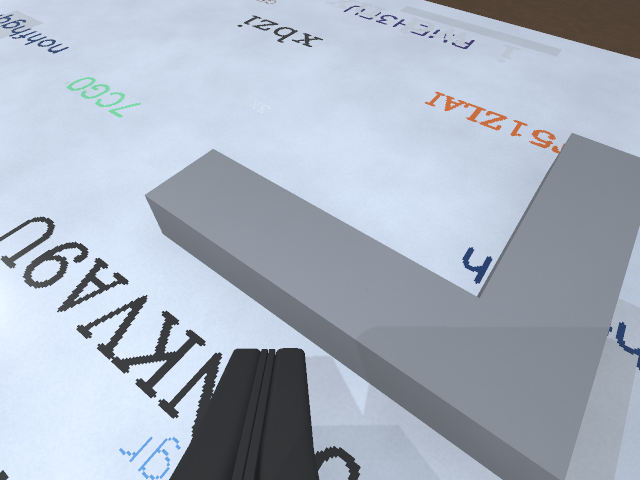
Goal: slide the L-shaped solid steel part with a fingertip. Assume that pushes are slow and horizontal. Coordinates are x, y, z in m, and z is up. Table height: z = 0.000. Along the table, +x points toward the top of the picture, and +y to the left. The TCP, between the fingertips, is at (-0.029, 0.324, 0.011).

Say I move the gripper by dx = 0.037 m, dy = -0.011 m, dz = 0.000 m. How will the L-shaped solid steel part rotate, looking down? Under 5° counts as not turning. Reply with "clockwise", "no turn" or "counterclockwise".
clockwise

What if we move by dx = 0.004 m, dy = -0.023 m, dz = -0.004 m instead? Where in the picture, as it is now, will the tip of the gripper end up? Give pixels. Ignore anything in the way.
(363, 375)

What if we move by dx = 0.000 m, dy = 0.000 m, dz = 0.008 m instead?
(266, 371)

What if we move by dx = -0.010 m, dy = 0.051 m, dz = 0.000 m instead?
(37, 424)

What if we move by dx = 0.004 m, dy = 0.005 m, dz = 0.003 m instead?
(251, 362)
